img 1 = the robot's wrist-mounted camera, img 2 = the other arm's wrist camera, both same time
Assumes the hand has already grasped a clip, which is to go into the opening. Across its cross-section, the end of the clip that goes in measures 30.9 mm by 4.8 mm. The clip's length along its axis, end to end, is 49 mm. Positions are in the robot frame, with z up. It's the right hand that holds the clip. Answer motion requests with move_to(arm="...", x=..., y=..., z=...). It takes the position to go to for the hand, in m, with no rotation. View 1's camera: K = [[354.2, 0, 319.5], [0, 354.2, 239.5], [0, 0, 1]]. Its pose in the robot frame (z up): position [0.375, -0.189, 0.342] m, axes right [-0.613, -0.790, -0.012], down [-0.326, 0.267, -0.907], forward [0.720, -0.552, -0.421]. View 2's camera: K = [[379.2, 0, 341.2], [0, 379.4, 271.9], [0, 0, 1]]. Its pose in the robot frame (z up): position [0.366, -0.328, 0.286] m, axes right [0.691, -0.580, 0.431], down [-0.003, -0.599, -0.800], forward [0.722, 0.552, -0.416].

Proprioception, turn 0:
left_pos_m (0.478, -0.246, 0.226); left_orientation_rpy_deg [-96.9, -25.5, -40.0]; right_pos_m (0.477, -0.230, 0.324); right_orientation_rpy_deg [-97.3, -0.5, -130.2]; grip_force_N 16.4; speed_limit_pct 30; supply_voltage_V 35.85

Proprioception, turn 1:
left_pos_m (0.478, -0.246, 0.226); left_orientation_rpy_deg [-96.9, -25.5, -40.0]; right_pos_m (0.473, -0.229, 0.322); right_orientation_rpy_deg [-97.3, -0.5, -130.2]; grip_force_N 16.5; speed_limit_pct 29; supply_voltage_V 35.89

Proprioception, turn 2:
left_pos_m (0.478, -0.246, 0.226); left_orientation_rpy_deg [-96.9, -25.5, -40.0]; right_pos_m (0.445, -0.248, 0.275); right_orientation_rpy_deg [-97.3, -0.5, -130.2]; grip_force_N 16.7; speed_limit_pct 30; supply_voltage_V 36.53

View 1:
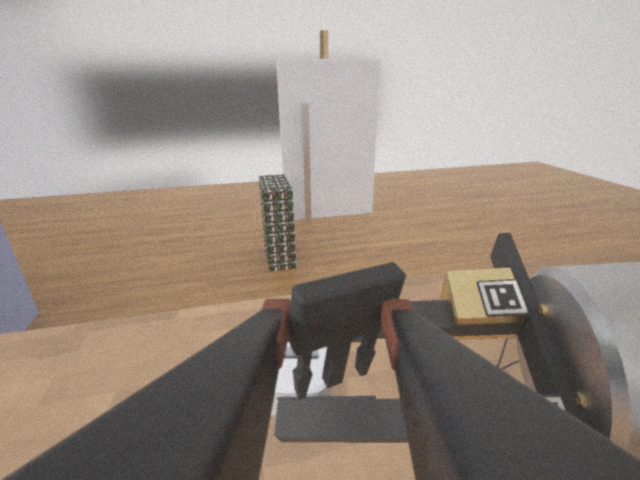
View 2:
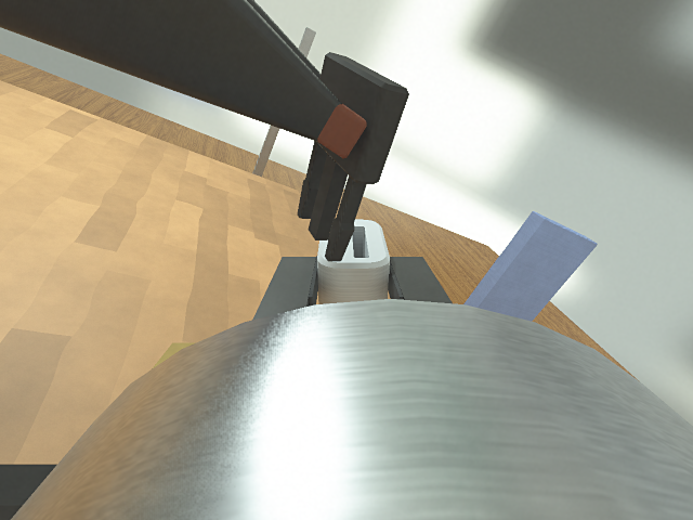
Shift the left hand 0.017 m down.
move_to(arm="left", x=0.478, y=-0.246, z=0.209)
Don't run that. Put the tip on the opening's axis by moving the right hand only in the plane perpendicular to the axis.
move_to(arm="right", x=0.469, y=-0.240, z=0.281)
